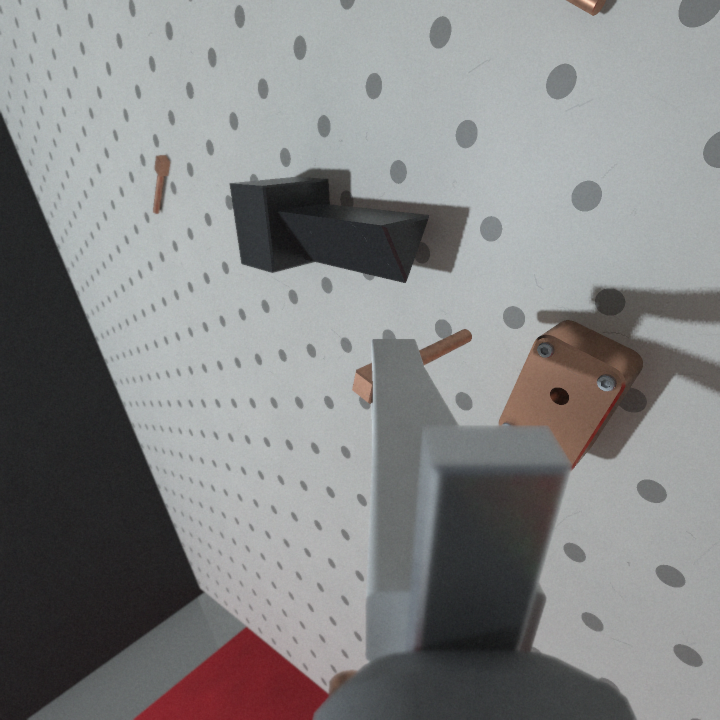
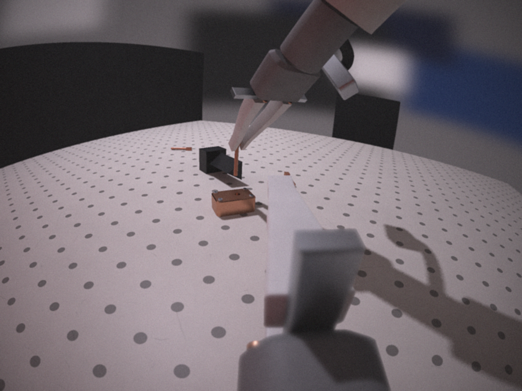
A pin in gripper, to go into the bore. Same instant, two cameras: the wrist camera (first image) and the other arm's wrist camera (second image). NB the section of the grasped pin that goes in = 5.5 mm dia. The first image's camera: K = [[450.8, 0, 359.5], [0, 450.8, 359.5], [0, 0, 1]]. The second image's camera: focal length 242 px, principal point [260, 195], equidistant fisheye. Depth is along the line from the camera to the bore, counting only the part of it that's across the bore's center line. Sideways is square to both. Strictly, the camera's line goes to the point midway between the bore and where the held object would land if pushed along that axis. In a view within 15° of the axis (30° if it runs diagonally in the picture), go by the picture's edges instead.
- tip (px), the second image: [235, 175]
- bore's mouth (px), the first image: [559, 396]

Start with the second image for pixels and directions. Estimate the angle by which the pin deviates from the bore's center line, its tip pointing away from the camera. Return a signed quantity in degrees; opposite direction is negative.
-1
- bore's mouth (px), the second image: [237, 194]
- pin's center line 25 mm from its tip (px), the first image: [427, 355]
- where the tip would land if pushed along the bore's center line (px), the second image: [235, 183]
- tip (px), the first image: [466, 335]

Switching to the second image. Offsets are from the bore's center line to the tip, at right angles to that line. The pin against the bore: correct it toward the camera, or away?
toward the camera

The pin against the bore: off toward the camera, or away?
away
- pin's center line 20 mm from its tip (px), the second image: [236, 161]
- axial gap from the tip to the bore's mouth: 12 mm
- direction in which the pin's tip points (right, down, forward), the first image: [0.70, -0.31, 0.64]
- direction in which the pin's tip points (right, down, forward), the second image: [-0.08, 0.92, 0.38]

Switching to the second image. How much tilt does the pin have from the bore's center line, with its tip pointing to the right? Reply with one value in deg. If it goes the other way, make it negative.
-1

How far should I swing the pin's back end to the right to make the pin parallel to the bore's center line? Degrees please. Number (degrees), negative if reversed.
-1
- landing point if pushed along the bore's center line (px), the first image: [482, 326]
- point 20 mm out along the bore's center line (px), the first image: [534, 418]
